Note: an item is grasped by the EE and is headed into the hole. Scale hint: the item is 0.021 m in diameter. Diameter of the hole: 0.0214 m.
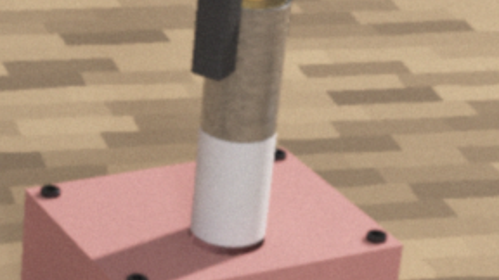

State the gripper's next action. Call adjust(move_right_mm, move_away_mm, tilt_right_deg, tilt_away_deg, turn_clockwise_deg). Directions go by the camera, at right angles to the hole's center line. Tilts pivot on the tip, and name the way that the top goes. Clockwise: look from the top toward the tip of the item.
adjust(0.0, 0.0, 0, 0, 0)
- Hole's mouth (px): (226, 237)
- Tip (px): (227, 229)
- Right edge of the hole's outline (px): (264, 240)
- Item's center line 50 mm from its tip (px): (244, 65)
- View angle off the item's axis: 62°
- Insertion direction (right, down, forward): [-0.06, 0.88, 0.47]
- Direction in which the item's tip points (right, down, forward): [-0.06, 0.88, 0.47]
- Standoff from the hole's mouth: 2.3 mm
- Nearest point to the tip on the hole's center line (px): (227, 229)
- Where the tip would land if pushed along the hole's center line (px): (226, 237)
